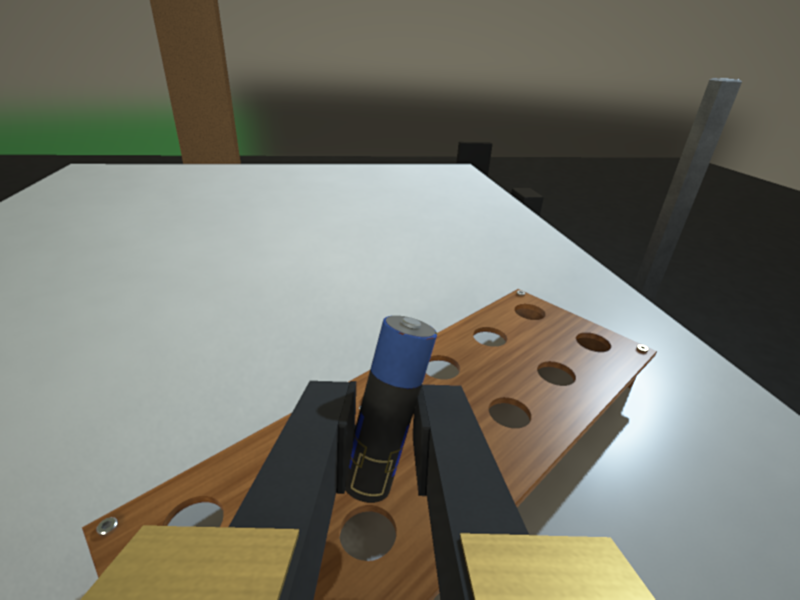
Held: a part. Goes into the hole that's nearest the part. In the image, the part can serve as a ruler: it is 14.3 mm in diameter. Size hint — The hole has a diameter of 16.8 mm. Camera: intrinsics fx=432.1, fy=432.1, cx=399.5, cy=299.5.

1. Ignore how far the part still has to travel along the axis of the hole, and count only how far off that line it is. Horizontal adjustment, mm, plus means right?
1 mm

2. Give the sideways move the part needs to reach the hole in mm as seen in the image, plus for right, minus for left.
+1 mm

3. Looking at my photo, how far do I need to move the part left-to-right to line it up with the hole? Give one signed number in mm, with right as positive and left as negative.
+1 mm

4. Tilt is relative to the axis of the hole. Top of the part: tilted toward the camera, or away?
Away

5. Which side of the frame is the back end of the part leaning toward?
Right

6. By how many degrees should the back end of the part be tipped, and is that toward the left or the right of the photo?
13°, toward the left.

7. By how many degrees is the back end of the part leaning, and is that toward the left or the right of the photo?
13°, toward the right.

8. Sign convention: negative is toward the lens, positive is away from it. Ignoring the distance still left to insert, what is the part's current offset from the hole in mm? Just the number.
5
